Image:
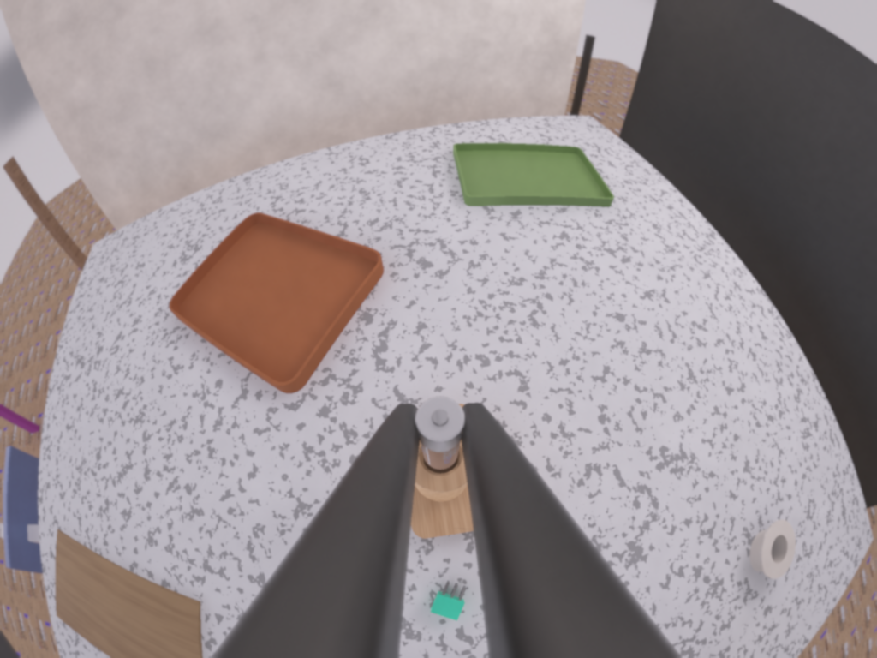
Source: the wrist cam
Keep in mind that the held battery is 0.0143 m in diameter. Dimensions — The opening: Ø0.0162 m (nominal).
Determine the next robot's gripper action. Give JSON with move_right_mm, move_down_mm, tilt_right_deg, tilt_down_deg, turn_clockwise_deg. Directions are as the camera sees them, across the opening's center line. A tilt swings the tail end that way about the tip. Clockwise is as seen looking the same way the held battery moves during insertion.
{"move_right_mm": 0.1, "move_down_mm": 0.4, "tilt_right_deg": 0, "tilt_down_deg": 0, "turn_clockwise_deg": 0}
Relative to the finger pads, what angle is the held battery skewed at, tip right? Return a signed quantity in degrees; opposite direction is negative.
0
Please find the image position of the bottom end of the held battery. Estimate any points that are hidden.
(440, 452)
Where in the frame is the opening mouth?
(440, 454)
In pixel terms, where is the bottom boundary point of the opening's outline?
(440, 473)
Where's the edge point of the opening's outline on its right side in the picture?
(459, 454)
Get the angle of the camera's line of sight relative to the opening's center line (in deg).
11
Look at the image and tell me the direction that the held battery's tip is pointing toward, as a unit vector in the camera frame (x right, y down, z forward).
[0.01, 0.52, 0.85]
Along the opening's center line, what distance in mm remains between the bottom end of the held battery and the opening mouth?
Hard to tell from nearly end-on: probably 0 to 5 mm. A side view would help.
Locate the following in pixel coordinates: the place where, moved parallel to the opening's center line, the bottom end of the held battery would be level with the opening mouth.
(440, 453)
